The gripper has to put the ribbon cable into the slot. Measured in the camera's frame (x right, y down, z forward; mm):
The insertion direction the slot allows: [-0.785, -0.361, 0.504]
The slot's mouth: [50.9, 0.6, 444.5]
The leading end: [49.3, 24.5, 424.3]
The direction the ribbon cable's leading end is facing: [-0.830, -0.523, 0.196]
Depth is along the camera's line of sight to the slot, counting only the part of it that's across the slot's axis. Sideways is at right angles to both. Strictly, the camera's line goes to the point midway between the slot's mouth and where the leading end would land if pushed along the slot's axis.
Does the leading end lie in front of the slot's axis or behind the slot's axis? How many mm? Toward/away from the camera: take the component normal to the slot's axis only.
in front, 14 mm
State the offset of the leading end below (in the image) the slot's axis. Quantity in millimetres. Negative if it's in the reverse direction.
22
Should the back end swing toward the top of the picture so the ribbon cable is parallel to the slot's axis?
yes
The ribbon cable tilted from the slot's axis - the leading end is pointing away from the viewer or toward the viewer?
toward
